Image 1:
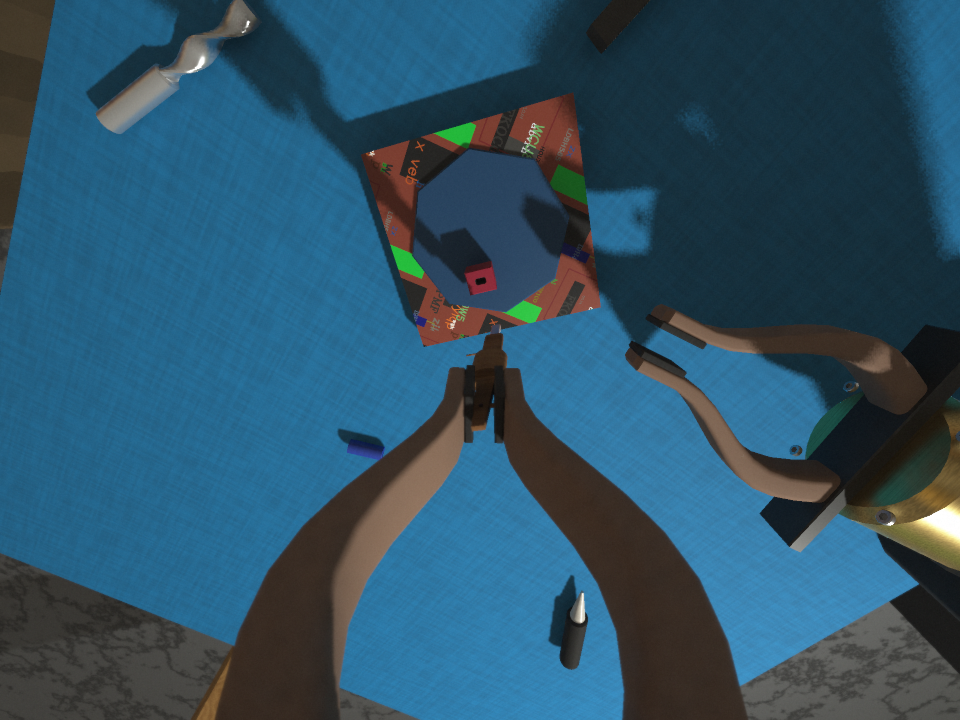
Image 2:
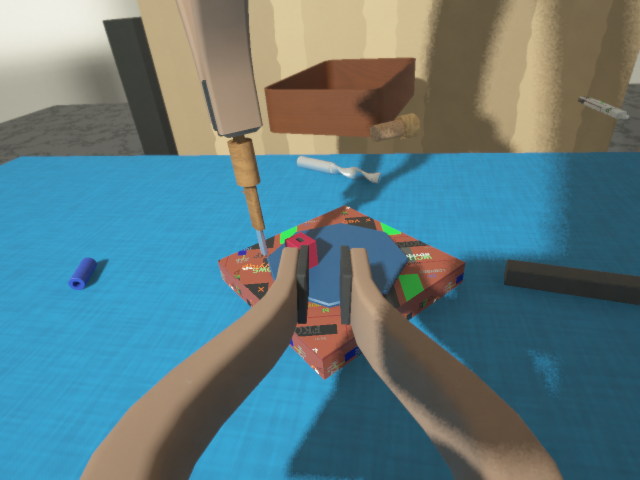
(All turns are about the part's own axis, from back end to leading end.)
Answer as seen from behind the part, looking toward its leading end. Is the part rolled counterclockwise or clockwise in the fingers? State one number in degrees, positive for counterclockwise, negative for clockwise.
12.0
